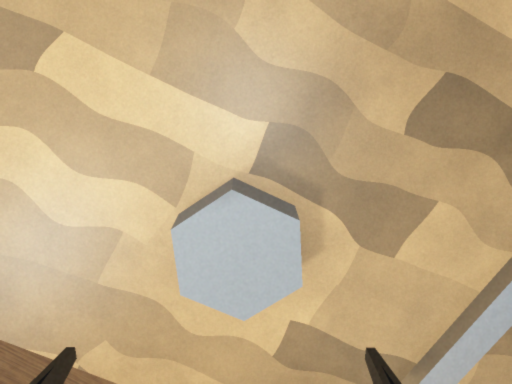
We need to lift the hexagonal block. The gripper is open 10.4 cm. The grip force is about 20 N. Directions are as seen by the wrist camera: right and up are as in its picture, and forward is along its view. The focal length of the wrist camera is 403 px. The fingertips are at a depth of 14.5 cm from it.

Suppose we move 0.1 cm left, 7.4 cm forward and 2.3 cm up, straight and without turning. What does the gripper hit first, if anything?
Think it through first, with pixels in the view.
Path of the gripper's tip: [221, 353] to [231, 255]
Height above the table: 9.5 cm to 1.7 cm
Nothing is in the way.
Answer: Nothing
